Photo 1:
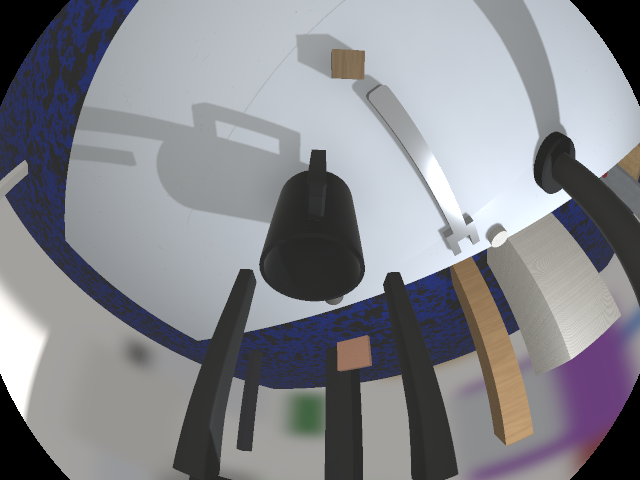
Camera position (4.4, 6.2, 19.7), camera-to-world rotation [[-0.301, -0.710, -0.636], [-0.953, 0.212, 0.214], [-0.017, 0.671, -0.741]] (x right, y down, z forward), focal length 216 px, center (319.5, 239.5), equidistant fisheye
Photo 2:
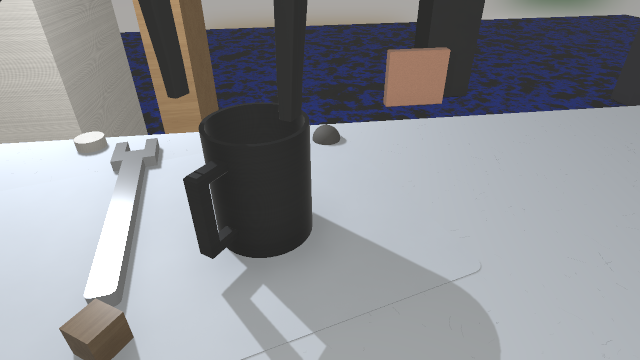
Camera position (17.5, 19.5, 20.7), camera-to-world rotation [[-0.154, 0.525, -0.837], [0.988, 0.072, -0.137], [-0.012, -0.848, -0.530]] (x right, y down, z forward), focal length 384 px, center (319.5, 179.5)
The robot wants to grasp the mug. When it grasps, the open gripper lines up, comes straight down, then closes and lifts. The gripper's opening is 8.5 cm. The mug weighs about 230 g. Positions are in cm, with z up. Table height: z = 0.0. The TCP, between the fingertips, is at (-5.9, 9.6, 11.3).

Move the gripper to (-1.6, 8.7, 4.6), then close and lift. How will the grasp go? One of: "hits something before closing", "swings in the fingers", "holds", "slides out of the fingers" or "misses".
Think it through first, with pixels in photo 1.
Open fingertips: (261, 169) and (372, 171)
Their height above the table: 4.6 cm
Way in: clear.
The fingers overlap it by 3.8 cm from their tips.
Width at the pads: 1.1 cm
Once gripped, the pads press on it head-on.
Weight: about 230 g
Center of mass: (314, 222), 5.5 cm horizontally from the middle of where it's gripped
The pads can hold that.
Answer: holds

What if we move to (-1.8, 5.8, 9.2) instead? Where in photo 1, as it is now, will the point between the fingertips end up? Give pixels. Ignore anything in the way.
(364, 190)

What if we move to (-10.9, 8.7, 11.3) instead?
(349, 312)

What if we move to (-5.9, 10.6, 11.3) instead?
(306, 281)

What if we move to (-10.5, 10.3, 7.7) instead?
(328, 277)
